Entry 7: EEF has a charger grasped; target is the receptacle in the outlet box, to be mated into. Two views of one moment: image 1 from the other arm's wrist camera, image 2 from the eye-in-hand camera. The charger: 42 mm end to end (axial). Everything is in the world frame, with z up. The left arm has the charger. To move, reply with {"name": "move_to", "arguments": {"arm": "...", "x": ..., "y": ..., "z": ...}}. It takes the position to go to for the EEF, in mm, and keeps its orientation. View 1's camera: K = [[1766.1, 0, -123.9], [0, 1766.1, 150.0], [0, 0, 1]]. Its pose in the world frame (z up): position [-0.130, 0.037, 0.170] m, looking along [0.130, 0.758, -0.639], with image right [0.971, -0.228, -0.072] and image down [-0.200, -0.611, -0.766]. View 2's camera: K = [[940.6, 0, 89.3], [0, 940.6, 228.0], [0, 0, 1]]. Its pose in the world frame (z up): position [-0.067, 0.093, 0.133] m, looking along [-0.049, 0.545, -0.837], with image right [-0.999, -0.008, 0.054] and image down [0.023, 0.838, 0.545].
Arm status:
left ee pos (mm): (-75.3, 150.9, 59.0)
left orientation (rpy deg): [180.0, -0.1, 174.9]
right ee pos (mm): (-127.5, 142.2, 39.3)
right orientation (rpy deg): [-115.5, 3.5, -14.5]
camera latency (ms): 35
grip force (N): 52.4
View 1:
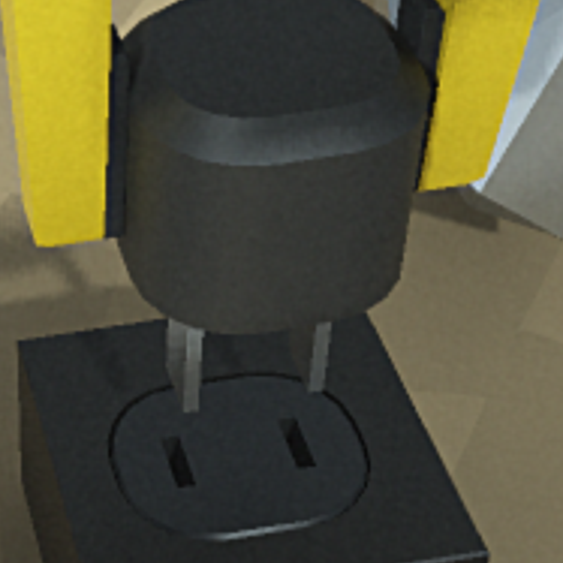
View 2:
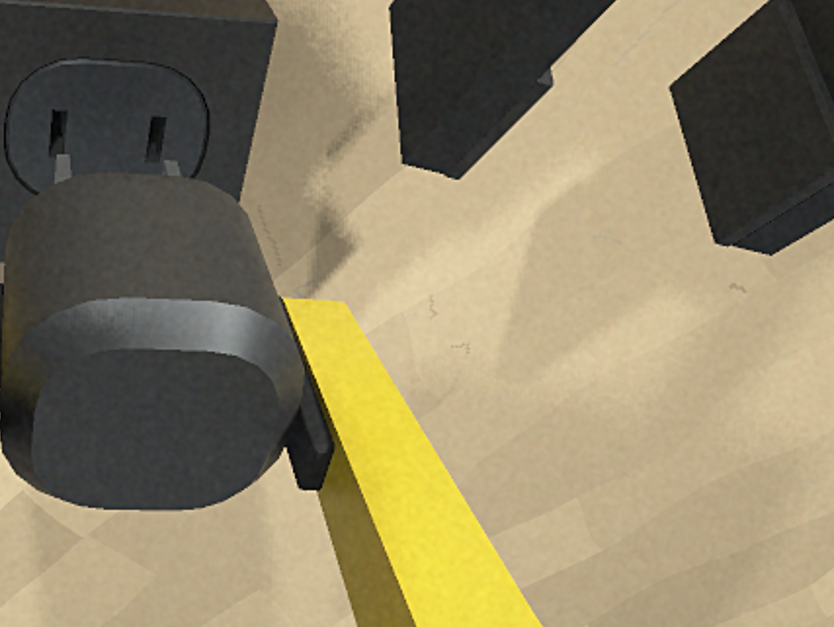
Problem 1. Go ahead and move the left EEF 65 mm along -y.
{"name": "move_to", "arguments": {"arm": "left", "x": -75.3, "y": 85.9, "z": 59.0}}
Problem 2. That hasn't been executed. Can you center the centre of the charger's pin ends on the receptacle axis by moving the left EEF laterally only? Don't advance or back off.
{"name": "move_to", "arguments": {"arm": "left", "x": -75.2, "y": 151.0, "z": 59.0}}
